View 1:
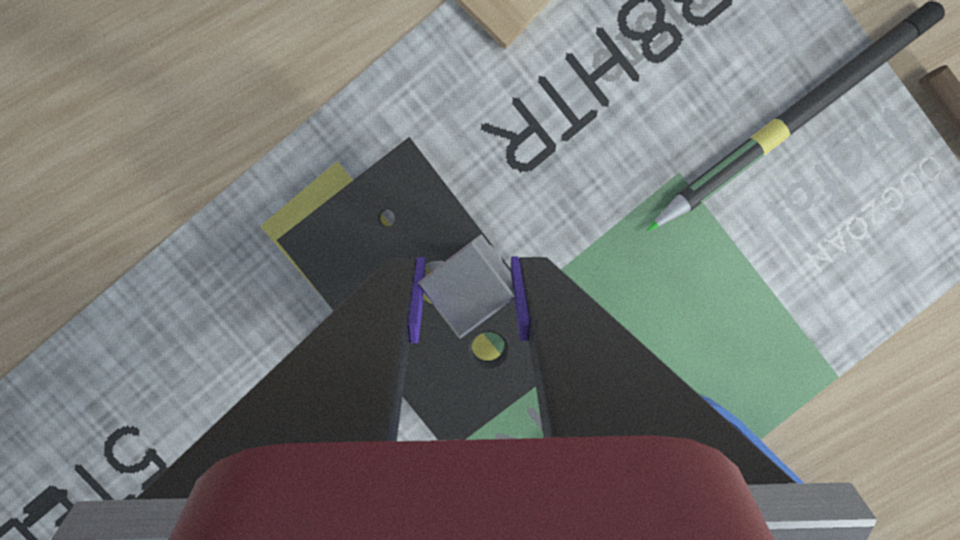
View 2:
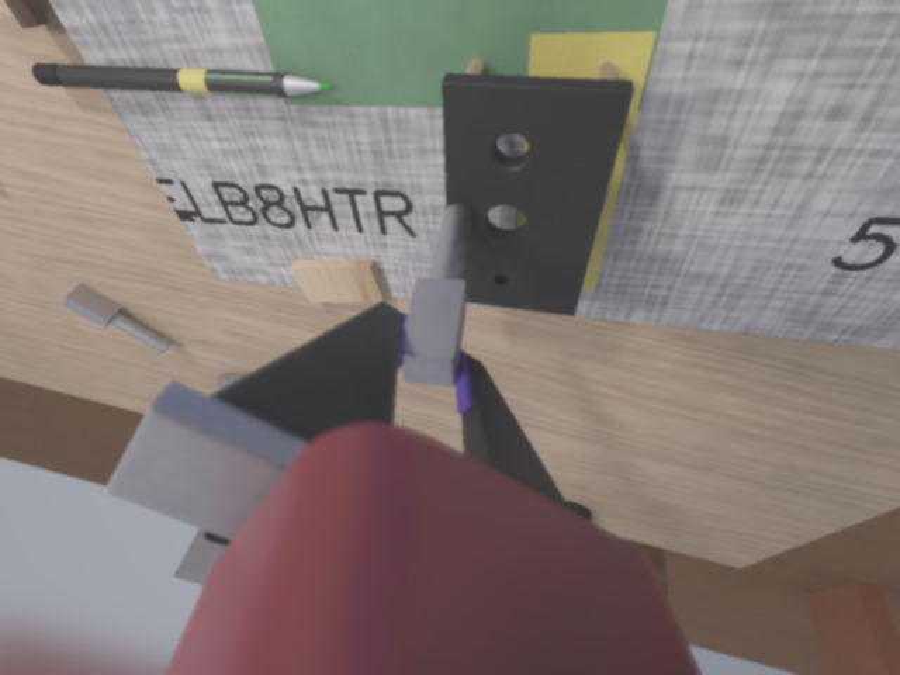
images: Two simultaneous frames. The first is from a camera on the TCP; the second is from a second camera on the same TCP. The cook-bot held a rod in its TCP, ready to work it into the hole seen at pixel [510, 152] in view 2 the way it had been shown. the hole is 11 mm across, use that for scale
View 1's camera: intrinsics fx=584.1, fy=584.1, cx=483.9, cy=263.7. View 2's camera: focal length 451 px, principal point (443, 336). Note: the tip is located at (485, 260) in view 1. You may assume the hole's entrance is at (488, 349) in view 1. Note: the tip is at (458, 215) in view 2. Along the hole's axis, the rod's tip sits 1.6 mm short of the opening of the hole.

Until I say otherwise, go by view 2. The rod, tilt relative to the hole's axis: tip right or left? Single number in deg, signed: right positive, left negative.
-5
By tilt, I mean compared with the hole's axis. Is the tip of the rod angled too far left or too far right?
Too far left
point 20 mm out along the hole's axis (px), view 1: (491, 365)
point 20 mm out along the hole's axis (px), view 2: (502, 186)
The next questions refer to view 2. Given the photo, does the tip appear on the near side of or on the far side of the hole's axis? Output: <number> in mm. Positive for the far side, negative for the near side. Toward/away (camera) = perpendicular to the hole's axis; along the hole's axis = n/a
27.2
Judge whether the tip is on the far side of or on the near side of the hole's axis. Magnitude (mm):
27.2 mm to the far side
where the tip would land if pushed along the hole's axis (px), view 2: (459, 212)
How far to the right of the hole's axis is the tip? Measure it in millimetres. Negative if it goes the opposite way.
-10.8
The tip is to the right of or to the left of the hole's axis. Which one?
left
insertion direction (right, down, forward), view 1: [-0.03, -0.09, 1.00]
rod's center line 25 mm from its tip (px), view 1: (480, 268)
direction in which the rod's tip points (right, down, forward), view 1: [0.06, -0.10, 0.99]
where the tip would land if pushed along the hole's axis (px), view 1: (485, 260)
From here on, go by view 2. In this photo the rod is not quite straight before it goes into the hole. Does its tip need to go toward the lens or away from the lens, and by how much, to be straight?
Away from the lens, 2°
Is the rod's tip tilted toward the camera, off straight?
Yes.
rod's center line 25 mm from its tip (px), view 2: (448, 262)
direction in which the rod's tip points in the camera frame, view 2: [0.14, -0.78, 0.61]
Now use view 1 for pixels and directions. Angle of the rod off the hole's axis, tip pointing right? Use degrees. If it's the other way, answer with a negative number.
5
